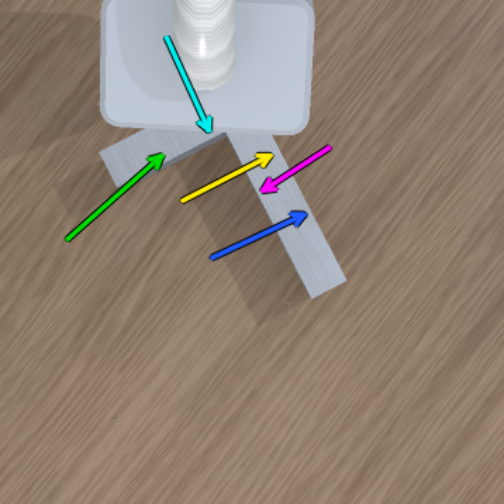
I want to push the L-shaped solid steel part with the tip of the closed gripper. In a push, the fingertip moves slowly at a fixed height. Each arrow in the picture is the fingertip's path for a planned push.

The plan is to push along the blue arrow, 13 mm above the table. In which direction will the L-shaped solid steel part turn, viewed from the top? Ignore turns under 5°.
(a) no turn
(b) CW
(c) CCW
c
